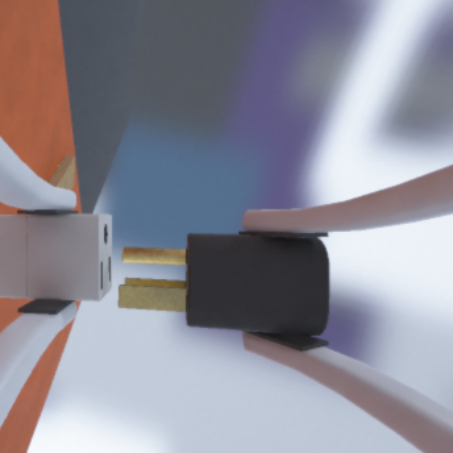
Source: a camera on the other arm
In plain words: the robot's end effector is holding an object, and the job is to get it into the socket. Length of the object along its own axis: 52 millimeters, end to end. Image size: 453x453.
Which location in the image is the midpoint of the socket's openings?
(105, 254)
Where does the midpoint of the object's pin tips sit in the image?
(121, 274)
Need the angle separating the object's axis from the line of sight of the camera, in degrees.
82 degrees
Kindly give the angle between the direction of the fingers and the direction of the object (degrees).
53 degrees
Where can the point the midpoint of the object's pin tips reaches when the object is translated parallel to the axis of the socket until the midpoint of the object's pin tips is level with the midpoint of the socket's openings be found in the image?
(108, 274)
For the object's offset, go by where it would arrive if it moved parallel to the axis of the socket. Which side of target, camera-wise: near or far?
Far.
